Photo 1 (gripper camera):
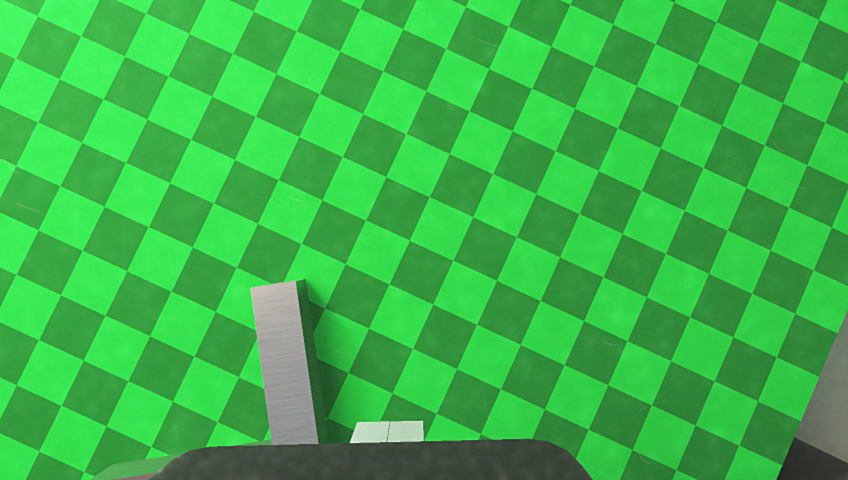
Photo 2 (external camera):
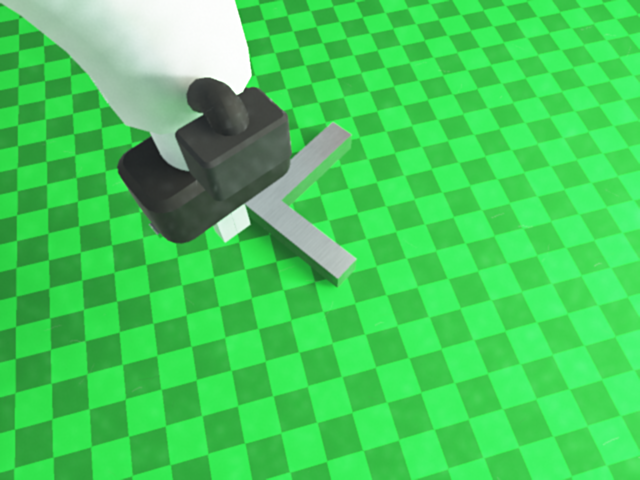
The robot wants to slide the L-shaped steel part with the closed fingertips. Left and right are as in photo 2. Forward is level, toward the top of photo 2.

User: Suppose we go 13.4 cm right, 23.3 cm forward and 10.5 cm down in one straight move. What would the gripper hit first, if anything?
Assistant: Nothing
